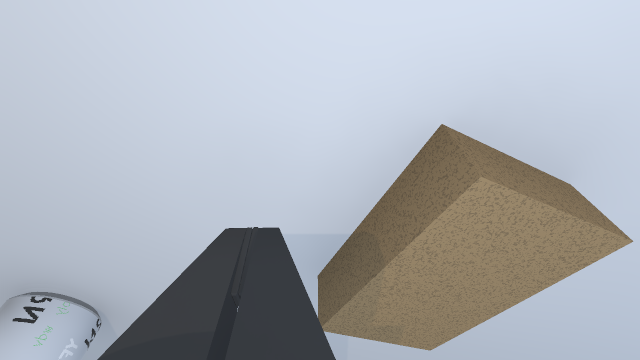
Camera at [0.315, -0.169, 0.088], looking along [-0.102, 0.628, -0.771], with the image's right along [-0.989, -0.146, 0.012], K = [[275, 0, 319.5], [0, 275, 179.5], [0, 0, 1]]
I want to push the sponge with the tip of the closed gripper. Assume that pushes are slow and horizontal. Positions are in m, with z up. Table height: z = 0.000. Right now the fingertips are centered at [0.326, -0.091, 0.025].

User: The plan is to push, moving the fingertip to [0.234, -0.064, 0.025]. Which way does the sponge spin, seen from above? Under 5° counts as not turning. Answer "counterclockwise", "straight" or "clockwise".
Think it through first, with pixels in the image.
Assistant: The push goes from [254, 233] to [463, 290].
In the image, it goes mostly right.
The center of mass is at [434, 262]. Projected to the push's height, it's at [442, 283].
The push's line passes through the center of mass.
Pushing right, through the center of mass, slides it with almost no turn.
Answer: straight

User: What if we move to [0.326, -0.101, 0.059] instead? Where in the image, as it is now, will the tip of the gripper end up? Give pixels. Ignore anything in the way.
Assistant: [229, 318]

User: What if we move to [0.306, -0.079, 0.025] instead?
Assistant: [305, 256]
